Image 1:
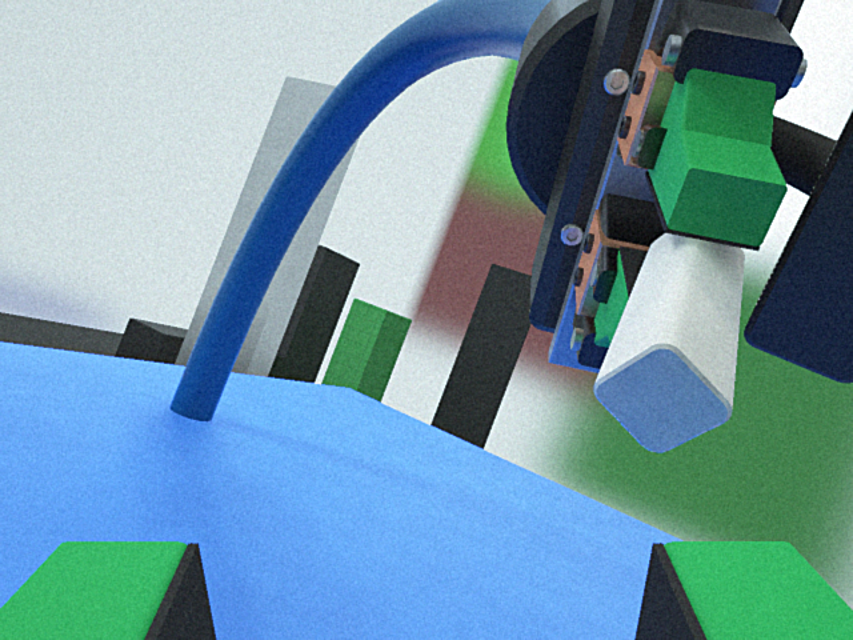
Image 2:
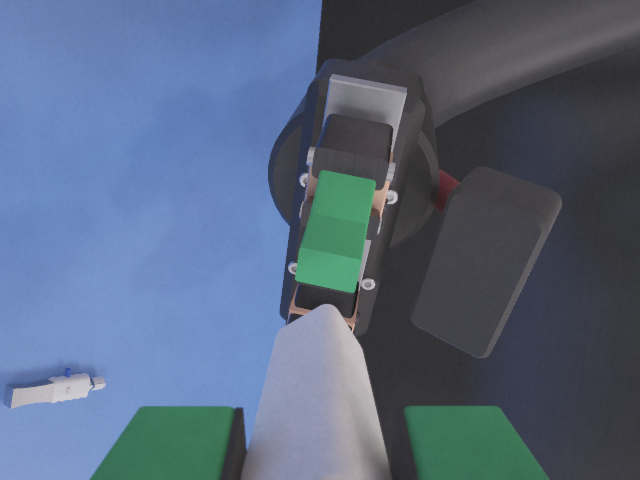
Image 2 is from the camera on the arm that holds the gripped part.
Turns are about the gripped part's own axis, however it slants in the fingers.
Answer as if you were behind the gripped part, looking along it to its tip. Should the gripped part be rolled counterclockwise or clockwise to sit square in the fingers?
Clockwise
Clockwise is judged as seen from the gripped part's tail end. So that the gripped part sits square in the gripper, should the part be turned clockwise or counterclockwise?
Clockwise
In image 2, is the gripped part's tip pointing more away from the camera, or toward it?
Away
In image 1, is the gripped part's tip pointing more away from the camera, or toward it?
Toward
